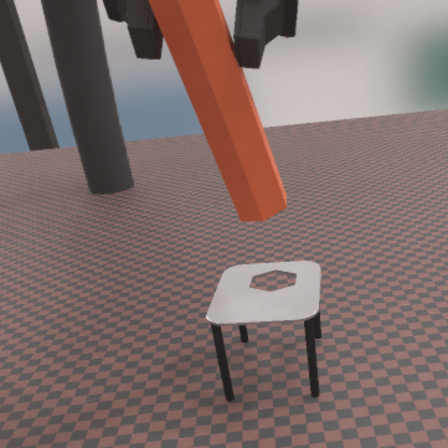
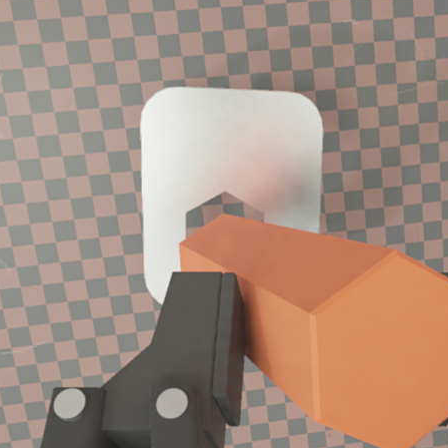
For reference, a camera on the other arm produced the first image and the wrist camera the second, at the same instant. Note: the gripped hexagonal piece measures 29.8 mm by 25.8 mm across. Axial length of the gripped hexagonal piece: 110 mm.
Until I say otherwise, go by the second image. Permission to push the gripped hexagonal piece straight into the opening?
Not yet. Tilt the gripped hexagonal piece's back end 12.6° left and 7.2° down in the image, pivoting on its tip. Twist it 3.0° clockwise, as seen from its back end. Then guide it straight in.
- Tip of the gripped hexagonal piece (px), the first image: [264, 209]
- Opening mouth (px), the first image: [273, 280]
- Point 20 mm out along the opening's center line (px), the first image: [269, 247]
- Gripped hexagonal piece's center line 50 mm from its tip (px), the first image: [228, 115]
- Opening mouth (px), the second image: [225, 235]
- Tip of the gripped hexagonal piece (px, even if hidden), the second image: [225, 265]
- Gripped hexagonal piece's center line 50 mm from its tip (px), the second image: [276, 291]
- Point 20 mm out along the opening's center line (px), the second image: [225, 248]
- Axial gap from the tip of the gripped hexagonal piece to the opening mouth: 0.0415 m
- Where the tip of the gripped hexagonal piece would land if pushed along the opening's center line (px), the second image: [225, 235]
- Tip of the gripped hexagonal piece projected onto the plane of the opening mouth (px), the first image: [273, 280]
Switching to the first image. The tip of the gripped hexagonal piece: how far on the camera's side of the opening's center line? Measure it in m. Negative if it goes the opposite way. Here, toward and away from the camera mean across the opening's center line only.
0.0000
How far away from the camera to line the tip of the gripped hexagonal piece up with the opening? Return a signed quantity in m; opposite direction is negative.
0.0000
